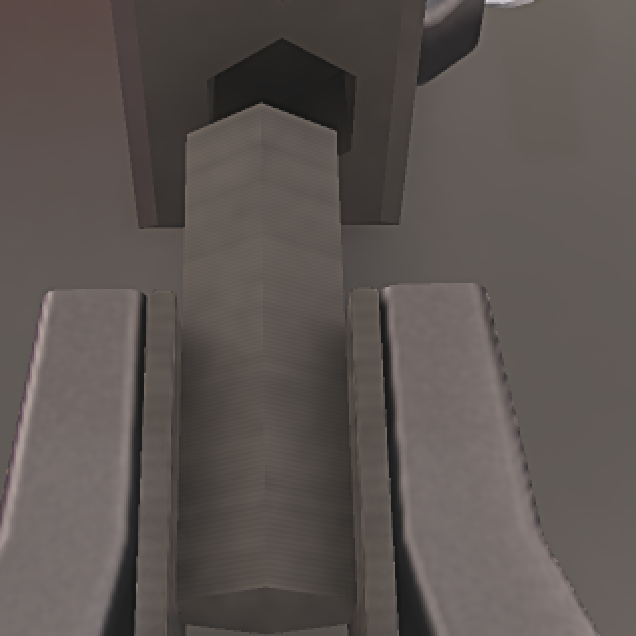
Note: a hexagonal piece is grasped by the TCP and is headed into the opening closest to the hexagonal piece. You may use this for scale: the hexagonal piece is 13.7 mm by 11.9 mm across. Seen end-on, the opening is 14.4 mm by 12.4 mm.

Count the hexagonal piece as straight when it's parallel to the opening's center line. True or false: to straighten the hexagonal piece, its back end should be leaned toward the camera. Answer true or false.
true

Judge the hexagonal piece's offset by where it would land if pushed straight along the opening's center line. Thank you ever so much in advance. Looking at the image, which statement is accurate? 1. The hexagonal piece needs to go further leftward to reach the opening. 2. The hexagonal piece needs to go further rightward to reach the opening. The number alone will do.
2

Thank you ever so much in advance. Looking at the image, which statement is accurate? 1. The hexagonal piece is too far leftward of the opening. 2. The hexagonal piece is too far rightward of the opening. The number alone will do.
1

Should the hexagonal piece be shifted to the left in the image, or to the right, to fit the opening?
It should be shifted to the right.
